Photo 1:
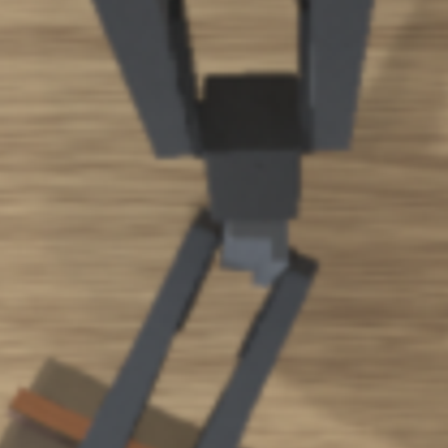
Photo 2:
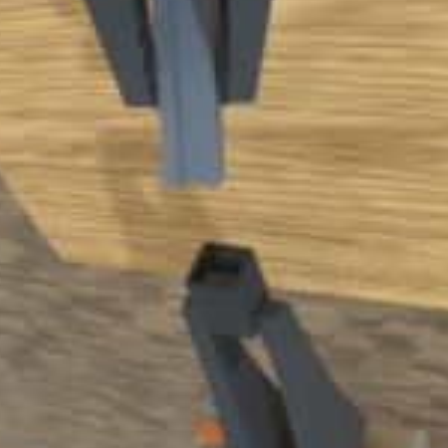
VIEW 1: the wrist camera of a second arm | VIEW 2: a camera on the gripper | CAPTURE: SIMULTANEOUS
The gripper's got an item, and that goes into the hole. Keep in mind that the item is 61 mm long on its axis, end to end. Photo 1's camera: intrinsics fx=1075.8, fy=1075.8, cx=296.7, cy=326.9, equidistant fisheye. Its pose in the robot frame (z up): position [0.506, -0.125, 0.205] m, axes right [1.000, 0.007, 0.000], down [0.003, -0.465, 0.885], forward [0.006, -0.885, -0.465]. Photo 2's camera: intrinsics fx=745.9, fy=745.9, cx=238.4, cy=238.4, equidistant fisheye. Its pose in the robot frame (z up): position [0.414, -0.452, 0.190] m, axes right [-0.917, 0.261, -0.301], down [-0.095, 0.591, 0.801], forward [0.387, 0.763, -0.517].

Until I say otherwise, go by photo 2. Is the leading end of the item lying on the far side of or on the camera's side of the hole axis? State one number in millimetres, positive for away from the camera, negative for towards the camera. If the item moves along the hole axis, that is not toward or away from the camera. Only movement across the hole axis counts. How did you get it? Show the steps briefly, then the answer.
Photo 2: tip at [198, 181], hole at [218, 265]
Photo 1: tip at [258, 230], hole at [254, 184]
Let g be the gap along the axis, d the offset away from photo 2's camera, and s the offset to the right in photo 2
s ≈ 3.4 mm
In photo 2 it looks 22.2 mm out along the axis: 0.67 g + 0.74 d - 0.01 s = 22.2
In photo 1 it looks 9.9 mm out along the axis: 0.52 g - 0.65 d - 0.55 s = 9.9
Solving: g = 28.2 mm, d = 4.5 mm
Answer: 4.5
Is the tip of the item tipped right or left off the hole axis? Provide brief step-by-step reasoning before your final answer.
Tip at [198, 181]
30 mm back along its center line: [192, 71]
If it were straight, that would be at [163, 91]
The difference has a component of 35.7 px right
At about 4.19 px/mm, that's 35.7 / 4.19 = 8.5 mm
Its rear end leans asin(8.5 / 30) = 16° that way, so its tip points left
Answer: Left
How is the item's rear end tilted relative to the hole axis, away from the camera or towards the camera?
Away
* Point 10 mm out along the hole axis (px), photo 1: [256, 210]
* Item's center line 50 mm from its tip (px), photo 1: [245, 257]
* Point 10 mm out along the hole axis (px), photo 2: [209, 242]
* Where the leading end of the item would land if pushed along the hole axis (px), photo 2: [225, 250]
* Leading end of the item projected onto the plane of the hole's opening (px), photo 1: [254, 159]
